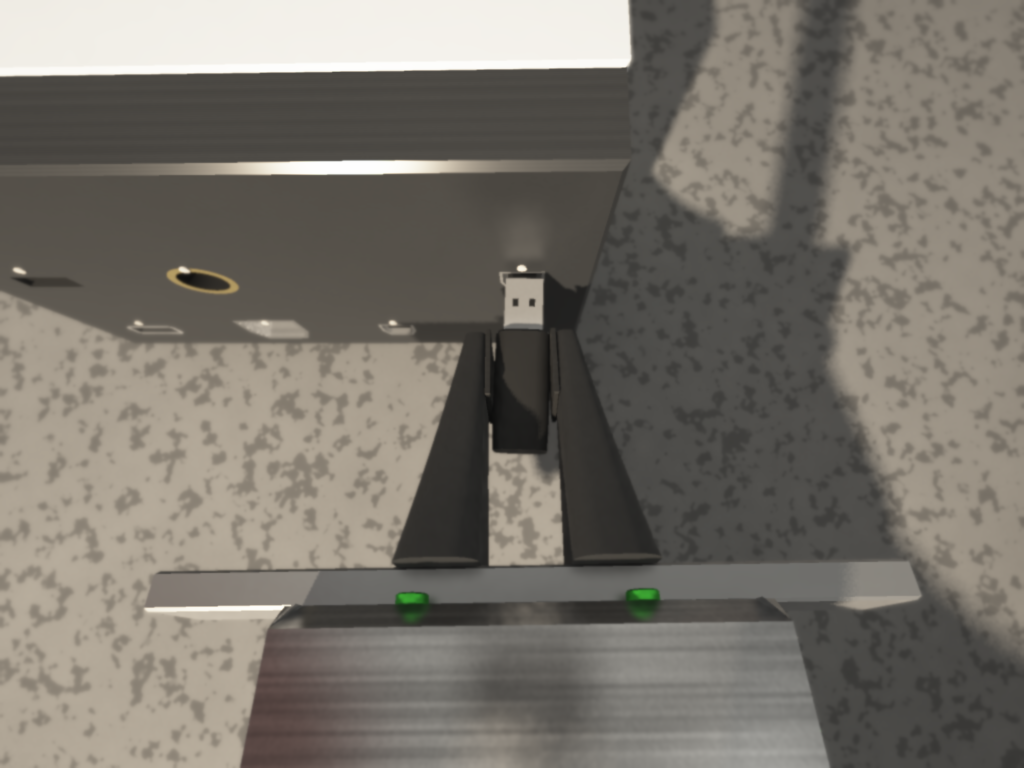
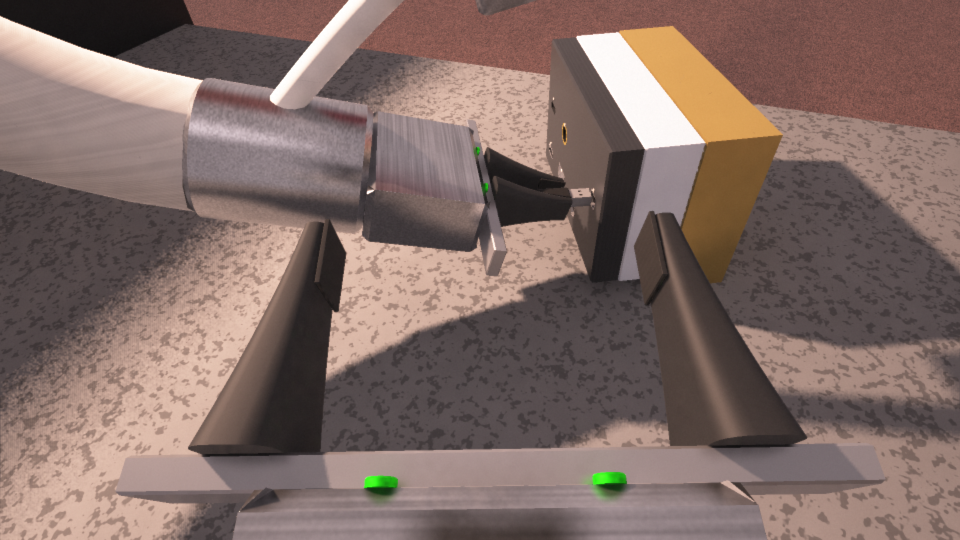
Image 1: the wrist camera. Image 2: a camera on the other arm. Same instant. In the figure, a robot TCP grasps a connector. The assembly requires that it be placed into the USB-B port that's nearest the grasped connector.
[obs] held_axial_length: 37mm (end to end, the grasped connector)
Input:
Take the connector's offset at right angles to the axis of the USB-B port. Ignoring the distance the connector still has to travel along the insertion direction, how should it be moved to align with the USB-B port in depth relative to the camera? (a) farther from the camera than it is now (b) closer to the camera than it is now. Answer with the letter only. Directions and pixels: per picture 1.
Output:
a
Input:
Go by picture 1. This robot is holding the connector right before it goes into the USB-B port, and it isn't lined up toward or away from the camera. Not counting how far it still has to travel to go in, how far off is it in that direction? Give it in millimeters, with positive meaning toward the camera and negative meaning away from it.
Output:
+3 mm
